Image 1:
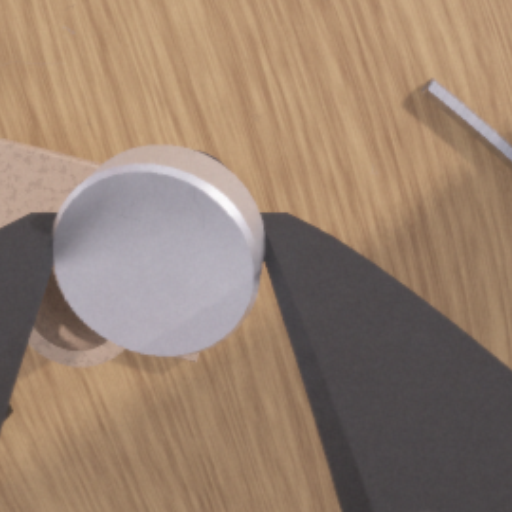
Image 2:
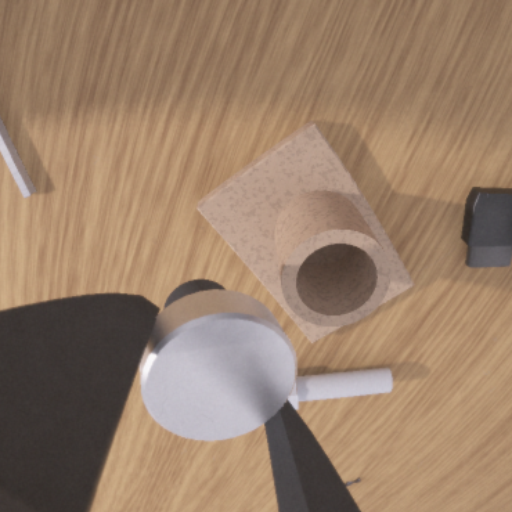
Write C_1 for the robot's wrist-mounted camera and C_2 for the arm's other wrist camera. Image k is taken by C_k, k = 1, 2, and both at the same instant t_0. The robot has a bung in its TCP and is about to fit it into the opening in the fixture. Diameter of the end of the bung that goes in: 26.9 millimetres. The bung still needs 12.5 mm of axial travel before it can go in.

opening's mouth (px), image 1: [72, 303]
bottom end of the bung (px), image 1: [190, 195]
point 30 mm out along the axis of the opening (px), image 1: [37, 342]
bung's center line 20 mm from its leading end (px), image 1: [171, 230]
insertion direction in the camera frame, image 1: [0.12, -0.10, 0.99]
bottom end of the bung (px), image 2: [198, 311]
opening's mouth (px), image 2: [337, 281]
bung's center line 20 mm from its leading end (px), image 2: [209, 346]
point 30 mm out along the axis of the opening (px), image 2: [356, 338]
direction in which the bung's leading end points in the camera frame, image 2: [-0.18, -0.50, 0.85]
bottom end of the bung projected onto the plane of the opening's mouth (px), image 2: [202, 290]
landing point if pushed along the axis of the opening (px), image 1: [193, 190]

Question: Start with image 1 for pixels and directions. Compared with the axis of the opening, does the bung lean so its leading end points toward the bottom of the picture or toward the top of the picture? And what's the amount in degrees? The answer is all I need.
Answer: 14° up

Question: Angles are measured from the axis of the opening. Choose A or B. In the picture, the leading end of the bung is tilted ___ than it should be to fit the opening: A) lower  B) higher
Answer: B

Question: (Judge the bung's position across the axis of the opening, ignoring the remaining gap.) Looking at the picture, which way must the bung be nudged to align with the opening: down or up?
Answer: Down

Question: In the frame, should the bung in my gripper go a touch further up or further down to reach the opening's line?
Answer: down
